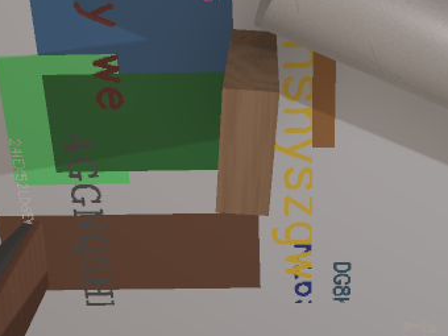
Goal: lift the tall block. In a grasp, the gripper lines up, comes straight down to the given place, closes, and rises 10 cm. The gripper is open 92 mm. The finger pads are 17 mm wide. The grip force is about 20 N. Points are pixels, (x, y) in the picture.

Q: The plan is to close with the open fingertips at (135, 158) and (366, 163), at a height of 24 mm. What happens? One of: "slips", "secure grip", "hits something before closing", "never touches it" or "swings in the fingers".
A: secure grip
